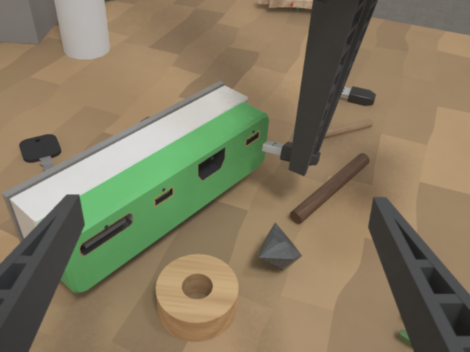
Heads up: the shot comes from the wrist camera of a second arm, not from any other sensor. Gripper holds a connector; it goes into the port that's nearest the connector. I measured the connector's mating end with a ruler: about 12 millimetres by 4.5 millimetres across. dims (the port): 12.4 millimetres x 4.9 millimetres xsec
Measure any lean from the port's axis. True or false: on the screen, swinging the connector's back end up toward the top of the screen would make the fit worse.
True

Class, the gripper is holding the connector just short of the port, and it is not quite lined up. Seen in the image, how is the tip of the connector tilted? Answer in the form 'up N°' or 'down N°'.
down 14.6°

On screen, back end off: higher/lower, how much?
Higher, 14.6°

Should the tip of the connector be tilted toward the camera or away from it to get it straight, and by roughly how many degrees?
Away from the camera, 15.1°

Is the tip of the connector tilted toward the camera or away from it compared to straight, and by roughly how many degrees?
Toward the camera, 15.1°
